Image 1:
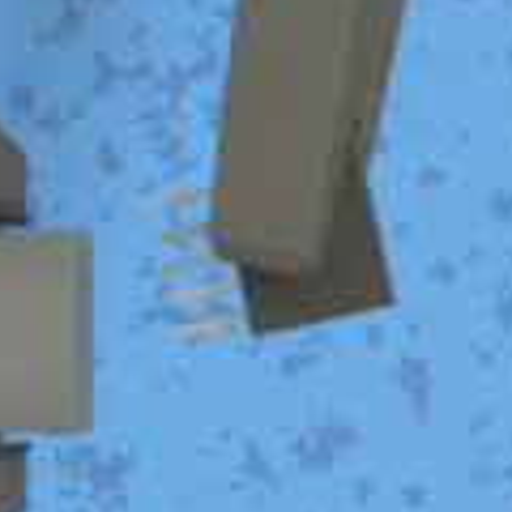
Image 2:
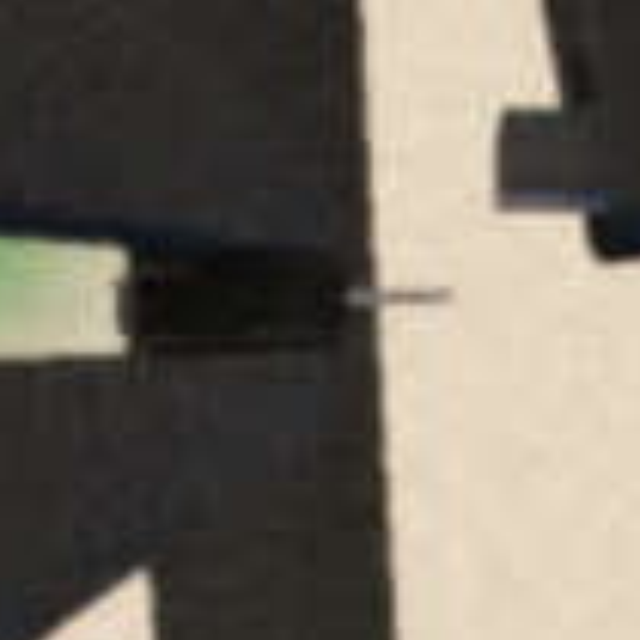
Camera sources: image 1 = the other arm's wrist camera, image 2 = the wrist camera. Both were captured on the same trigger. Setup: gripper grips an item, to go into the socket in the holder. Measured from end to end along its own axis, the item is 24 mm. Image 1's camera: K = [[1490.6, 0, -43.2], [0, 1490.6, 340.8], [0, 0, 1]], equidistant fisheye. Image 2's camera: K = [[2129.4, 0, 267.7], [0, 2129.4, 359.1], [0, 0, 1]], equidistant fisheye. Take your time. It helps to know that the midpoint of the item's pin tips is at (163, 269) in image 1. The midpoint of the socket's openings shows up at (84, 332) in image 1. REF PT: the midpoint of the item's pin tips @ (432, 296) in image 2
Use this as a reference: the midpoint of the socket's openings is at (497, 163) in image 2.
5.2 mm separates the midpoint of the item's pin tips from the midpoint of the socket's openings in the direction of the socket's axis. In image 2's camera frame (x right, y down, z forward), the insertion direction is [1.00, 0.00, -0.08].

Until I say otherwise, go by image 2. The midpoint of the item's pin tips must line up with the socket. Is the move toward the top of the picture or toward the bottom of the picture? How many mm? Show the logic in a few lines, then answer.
Tip at (432, 296), socket at (497, 163)
Gap along the axis ≈ 5.2 mm
Pushed straight in, it lands at (501, 295)
Its miss has a component of 132.8 px toward the bottom of the picture
Scale that way ≈ 12.85 px/mm
Offset = 132.8 / 12.85 = 10.3 mm
So: Up, 10.3 mm
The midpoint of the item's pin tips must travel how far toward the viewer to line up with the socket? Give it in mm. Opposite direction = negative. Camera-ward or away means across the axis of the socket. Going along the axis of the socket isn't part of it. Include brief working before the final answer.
Image 2: tip at (432, 296), socket at (497, 163)
Image 1: tip at (163, 269), socket at (84, 332)
Let g be the gap along the axis, d the offset away from image 2's camera, and s the offset downward in image 2
s ≈ 10.3 mm
In image 2 it looks 5.0 mm out along the axis: 1.0 g + 0.03 d = 5.0
In image 1 it looks -6.8 mm across the axis (down is positive): 1.0 d + 0.08 s = -6.8
Solving: g = 5.2 mm, d = -7.6 mm
So: -7.6
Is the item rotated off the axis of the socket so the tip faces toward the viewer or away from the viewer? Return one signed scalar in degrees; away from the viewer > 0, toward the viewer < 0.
13
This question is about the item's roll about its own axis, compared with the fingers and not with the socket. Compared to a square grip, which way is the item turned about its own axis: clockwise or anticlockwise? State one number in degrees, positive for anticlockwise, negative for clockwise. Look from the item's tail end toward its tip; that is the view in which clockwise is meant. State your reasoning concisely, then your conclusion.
Across its tip, its midline runs from (432, 289) to (432, 303)
Square in the fingers, that would run from (432, 289) to (432, 303)
So it's rolled about 0°
So: 0
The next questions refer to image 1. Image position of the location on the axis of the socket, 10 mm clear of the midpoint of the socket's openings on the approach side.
(179, 332)
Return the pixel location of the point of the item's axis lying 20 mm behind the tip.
(343, 224)
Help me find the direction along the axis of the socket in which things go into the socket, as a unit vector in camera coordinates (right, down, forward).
[-0.91, 0.00, 0.41]
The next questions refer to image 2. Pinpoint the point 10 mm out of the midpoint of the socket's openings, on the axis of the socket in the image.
(371, 163)
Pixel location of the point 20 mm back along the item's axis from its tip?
(170, 304)
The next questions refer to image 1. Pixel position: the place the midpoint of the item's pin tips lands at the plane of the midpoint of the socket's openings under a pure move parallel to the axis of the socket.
(117, 270)
